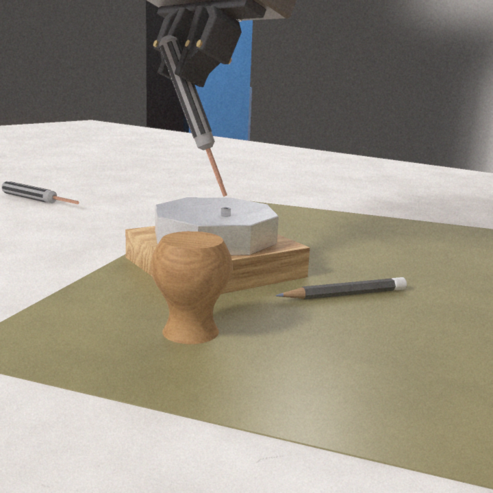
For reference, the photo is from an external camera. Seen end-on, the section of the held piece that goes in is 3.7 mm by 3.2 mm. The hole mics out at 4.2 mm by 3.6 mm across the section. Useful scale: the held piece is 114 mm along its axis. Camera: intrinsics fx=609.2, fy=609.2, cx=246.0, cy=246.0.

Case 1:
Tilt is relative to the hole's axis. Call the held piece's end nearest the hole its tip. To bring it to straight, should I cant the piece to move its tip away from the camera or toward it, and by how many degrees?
Tip away from the camera, 11°
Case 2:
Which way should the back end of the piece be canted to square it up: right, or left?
It should be canted right.
